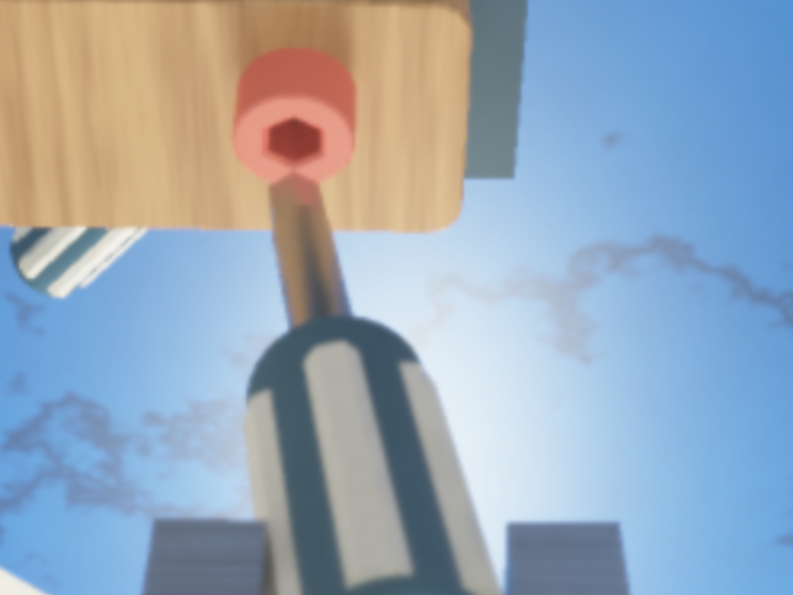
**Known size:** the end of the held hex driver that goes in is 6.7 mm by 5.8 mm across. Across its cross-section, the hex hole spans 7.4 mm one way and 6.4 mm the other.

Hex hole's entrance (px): (293, 142)
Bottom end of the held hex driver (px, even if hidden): (293, 196)
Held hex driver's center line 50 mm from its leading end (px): (340, 413)
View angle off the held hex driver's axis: 24°
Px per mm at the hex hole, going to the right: 8.4
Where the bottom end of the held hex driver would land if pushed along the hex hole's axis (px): (297, 140)
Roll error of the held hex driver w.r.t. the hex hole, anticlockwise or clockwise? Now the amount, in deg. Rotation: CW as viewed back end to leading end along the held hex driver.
Anticlockwise, 1°
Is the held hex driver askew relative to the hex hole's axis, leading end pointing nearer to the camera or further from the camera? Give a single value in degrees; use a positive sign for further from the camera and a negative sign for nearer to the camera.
+20
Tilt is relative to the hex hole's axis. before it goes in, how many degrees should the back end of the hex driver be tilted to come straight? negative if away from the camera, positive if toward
-20°
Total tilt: 21°
